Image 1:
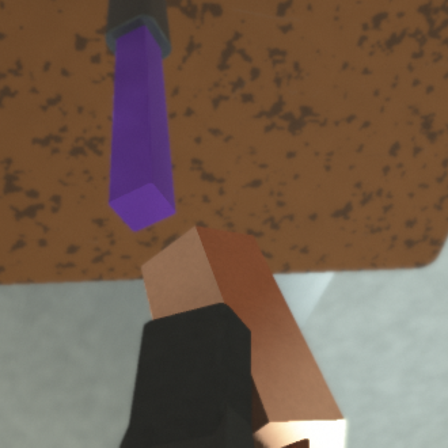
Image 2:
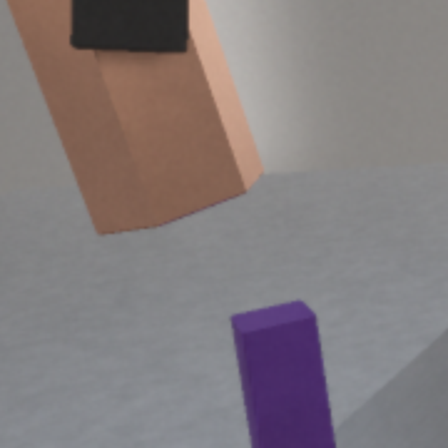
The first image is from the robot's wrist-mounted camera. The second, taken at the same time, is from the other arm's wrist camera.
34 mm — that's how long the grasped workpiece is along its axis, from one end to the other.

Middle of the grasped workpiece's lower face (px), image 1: (201, 272)
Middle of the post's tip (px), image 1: (142, 207)
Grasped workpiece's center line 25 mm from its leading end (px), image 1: (248, 404)
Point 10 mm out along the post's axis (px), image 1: (143, 248)
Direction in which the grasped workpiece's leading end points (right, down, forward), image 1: [-0.32, -0.50, 0.80]
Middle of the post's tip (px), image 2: (272, 315)
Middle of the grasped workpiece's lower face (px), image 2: (184, 203)
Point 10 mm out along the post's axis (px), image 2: (260, 240)
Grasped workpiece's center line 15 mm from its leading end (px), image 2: (143, 92)
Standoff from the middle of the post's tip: 15.6 mm
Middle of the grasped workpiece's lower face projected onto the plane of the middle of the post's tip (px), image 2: (203, 319)
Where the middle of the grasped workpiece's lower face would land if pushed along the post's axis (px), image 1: (193, 208)
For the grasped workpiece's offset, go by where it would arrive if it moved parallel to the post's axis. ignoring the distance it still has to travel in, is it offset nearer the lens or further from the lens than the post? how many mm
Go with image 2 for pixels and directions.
further from the lens, 4.5 mm
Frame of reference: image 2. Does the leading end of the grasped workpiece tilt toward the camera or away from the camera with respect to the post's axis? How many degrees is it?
Away, 1°
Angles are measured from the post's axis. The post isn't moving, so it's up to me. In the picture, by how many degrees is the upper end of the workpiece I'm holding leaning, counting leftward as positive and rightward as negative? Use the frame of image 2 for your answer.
10°
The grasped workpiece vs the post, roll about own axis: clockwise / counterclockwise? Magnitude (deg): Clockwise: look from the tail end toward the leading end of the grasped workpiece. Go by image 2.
Clockwise, 23°
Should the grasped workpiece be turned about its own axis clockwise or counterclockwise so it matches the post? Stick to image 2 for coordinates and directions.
Counterclockwise
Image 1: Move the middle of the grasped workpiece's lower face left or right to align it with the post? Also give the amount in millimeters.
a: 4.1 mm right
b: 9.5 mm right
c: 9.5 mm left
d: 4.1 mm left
c
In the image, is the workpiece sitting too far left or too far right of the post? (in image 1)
Right
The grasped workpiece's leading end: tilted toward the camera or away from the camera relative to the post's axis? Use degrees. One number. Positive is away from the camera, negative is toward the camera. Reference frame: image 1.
4
